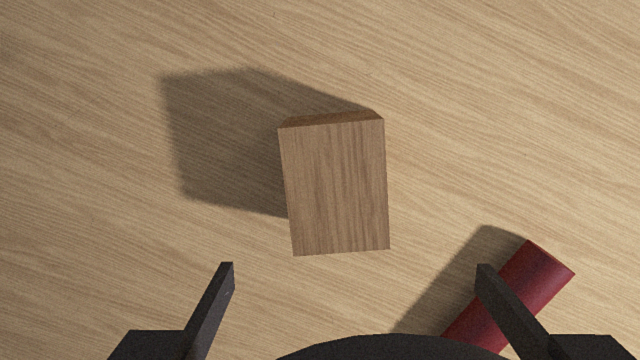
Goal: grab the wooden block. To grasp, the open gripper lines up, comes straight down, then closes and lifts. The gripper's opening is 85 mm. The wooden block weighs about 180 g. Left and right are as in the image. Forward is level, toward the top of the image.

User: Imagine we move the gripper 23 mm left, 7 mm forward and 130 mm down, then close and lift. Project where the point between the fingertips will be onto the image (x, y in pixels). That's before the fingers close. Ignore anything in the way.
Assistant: [306, 167]

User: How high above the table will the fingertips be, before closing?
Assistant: 29 mm

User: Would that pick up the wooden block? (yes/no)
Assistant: no
